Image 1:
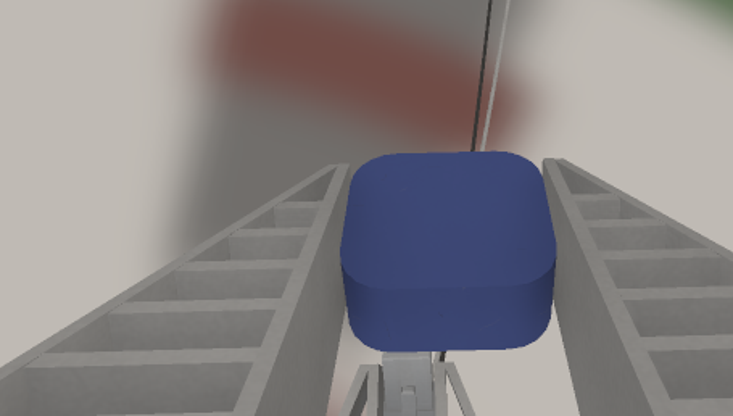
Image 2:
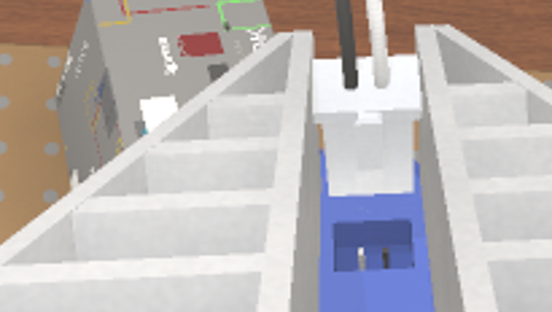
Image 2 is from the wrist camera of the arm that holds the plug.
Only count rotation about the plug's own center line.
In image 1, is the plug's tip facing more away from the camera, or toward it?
Toward
